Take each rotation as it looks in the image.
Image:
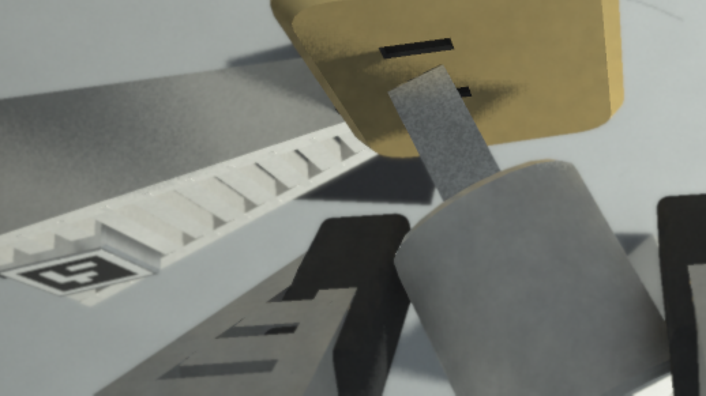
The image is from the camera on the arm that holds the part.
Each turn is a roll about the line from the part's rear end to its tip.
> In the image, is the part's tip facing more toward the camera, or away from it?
away
